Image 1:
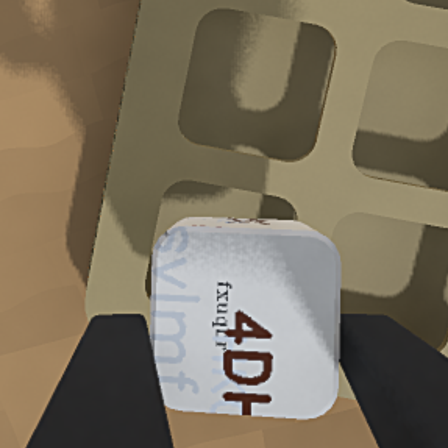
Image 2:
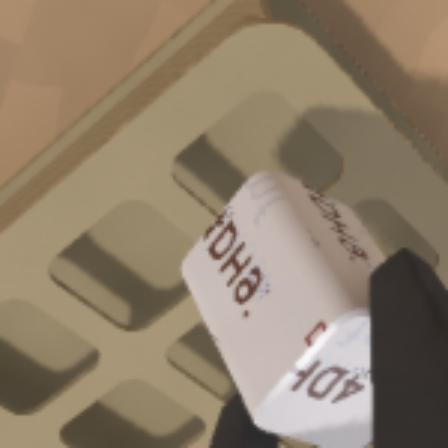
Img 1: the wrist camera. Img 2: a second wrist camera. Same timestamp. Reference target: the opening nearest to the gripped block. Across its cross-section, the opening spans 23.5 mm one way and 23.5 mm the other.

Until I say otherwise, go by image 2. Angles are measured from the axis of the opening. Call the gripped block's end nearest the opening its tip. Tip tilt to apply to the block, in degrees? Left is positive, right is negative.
-12°

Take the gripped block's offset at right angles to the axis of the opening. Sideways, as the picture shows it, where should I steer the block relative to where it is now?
Further right

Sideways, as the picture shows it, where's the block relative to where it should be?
Too far left

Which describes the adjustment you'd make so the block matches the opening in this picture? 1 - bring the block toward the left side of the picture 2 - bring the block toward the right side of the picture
2

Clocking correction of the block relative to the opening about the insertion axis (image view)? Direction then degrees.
CW 10 deg

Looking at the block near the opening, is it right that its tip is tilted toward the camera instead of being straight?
Yes

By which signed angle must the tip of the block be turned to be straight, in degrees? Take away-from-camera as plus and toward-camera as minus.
+5°

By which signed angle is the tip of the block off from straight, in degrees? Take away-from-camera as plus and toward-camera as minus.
-5°
